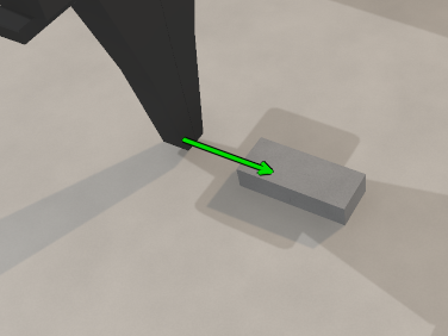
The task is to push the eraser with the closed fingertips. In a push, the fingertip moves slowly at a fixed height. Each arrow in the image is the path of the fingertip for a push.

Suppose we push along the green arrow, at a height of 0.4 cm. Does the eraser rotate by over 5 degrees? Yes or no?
No
